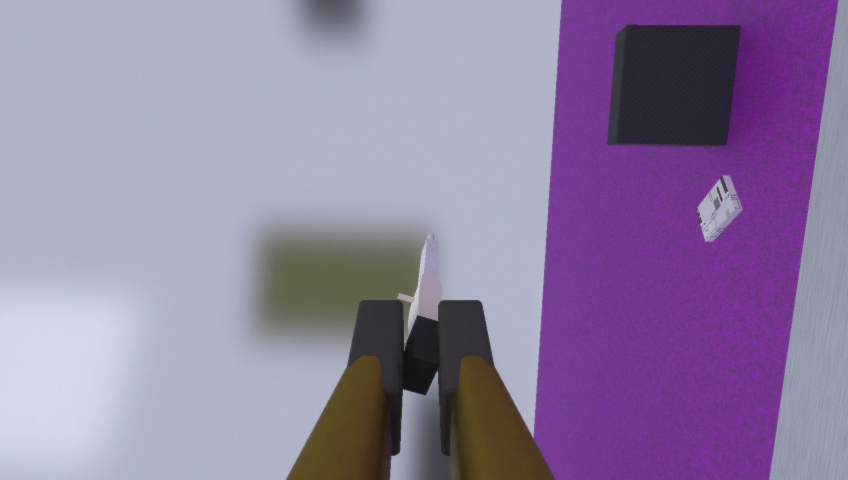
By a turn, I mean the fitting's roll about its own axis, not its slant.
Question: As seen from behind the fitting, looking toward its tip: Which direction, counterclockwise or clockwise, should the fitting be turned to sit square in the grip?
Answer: Counterclockwise
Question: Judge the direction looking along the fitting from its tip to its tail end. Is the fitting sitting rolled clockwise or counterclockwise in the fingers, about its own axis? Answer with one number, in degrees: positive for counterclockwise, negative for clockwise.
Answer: 18
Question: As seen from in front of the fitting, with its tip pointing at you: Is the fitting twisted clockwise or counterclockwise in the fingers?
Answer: Counterclockwise
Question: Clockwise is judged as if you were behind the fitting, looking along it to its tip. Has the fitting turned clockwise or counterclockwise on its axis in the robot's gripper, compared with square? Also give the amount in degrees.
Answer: Clockwise, 18°
